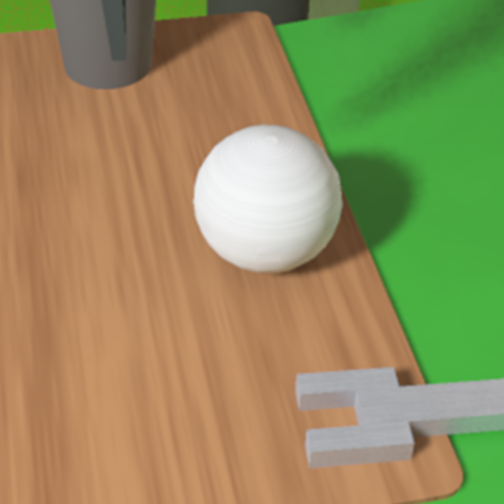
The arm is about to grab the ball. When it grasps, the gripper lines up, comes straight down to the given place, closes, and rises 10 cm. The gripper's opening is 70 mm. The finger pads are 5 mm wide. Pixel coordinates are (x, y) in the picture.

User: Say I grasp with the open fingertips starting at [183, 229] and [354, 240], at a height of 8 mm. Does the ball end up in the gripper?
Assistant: Yes
